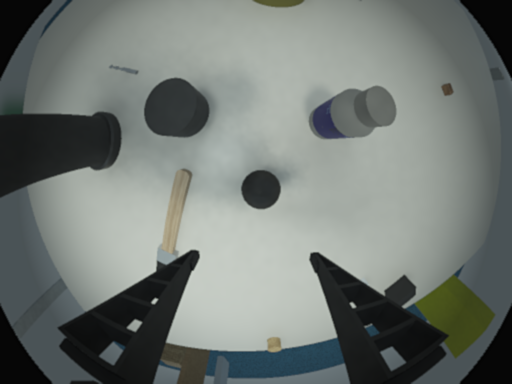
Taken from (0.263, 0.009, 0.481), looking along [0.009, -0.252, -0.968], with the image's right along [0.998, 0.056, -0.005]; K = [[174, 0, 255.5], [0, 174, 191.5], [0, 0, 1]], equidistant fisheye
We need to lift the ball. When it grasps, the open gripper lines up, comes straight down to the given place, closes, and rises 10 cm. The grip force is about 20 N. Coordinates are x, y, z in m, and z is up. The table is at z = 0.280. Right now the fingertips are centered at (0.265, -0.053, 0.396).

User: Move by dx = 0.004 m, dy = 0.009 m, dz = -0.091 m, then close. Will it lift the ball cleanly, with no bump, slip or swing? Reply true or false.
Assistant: true

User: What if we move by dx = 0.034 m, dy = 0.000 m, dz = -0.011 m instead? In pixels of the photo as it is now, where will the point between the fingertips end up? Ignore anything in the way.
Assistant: (305, 248)

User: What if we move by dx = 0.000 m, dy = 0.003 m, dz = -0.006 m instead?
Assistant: (255, 247)

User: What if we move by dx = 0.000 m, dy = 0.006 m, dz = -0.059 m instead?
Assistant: (255, 212)

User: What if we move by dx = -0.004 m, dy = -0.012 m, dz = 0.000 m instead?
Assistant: (246, 271)
